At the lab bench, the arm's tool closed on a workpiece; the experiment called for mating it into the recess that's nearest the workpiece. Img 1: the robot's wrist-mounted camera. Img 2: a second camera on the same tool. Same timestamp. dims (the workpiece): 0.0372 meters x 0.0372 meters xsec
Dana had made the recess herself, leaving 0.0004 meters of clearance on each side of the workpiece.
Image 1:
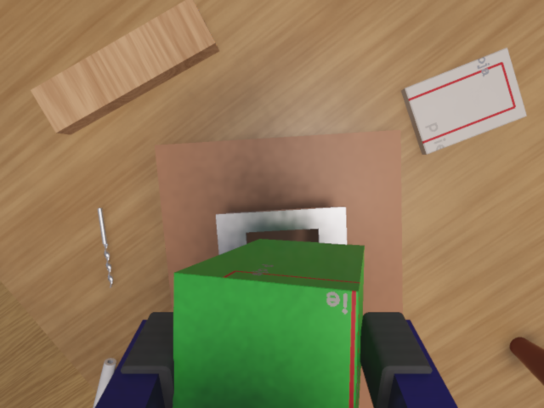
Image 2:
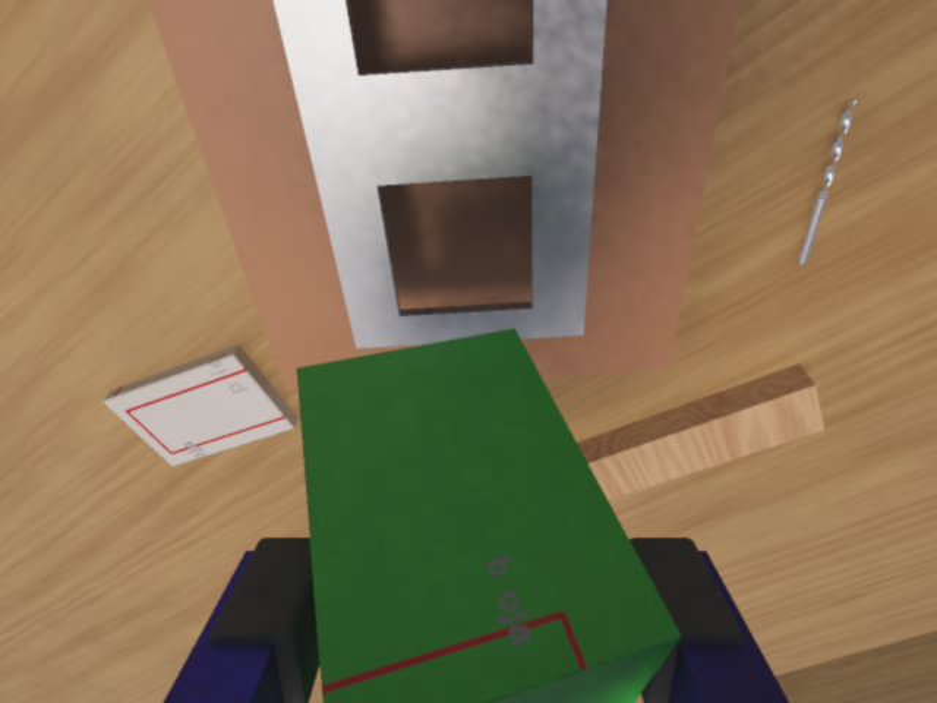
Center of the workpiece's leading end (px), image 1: (308, 294)
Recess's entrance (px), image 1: (284, 265)
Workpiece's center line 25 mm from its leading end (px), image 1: (291, 321)
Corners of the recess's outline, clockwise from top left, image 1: (245, 232), (318, 228), (321, 298), (250, 301)
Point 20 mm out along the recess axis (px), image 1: (284, 279)
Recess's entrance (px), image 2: (460, 251)
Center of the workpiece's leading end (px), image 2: (416, 418)
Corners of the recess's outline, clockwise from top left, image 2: (376, 185), (533, 175), (532, 308), (399, 316)
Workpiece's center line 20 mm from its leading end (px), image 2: (441, 508)
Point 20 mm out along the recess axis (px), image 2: (460, 290)
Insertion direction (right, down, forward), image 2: [-0.02, -0.60, 0.80]
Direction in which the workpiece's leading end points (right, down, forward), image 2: [-0.29, -0.65, 0.71]
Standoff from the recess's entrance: 54.4 mm
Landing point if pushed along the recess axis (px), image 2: (431, 278)
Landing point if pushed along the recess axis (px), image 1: (299, 251)

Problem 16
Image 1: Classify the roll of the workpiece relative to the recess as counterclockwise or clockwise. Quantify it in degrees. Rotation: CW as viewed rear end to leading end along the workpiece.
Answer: 4° clockwise

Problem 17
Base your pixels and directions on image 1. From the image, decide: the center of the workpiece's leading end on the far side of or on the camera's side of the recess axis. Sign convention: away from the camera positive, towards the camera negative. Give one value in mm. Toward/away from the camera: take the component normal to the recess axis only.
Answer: -6.9

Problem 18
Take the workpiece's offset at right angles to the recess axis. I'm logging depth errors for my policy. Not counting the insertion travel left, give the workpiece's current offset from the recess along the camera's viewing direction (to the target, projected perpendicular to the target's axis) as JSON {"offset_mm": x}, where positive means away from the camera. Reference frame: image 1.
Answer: {"offset_mm": -6.9}

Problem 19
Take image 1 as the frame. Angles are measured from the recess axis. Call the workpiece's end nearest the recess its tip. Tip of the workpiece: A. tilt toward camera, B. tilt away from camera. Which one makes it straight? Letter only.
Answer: A

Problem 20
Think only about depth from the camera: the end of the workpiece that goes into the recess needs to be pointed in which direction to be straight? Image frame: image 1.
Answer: Toward the camera

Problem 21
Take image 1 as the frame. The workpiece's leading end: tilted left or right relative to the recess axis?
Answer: Right

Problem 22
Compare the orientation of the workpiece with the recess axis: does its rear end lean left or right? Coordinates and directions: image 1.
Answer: Left

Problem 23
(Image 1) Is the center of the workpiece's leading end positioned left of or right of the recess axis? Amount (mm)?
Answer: 9.0 mm right

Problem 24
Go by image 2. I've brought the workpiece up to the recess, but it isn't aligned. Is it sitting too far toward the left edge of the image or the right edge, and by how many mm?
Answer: The left edge, 7.4 mm

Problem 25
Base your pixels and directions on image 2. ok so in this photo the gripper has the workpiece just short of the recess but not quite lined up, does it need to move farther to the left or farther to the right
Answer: farther to the right

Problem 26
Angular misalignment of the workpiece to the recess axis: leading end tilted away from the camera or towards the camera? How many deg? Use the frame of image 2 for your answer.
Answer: 5° towards
